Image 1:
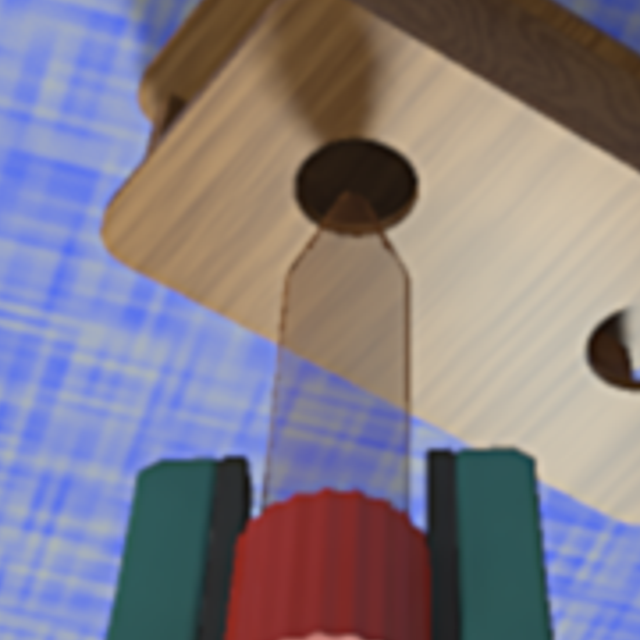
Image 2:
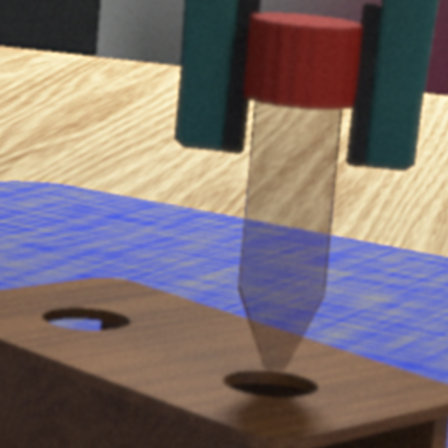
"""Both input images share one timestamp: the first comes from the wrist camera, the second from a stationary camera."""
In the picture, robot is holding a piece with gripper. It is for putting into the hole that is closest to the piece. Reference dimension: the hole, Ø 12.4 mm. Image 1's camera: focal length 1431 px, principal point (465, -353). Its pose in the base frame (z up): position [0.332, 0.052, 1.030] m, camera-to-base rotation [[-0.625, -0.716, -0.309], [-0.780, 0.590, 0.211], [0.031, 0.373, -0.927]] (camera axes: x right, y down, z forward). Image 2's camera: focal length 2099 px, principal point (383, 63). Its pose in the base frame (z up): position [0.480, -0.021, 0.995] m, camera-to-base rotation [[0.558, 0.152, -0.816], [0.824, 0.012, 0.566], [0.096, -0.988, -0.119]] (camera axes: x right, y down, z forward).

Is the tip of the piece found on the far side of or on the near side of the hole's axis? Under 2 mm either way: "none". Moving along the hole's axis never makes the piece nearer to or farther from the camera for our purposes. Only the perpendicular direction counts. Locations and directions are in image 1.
none
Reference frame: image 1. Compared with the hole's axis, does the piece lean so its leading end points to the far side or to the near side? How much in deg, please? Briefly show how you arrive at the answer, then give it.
Leading end at (352, 204)
30 mm back along its center line: (336, 494)
If it were straight, that would be at (335, 493)
The difference has a component of 0.1 px to the far side
At about 9.31 px/mm, that's 0.1 / 9.31 = 0.0 mm
Its back end leans asin(0.0 / 30) = 0° that way
=> 0 deg
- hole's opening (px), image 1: (356, 188)
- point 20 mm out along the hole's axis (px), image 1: (347, 360)
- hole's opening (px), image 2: (270, 383)
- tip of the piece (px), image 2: (274, 367)
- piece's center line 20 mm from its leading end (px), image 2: (288, 215)
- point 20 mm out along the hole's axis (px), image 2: (284, 232)
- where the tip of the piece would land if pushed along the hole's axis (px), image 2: (273, 384)
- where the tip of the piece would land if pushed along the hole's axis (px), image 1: (353, 188)
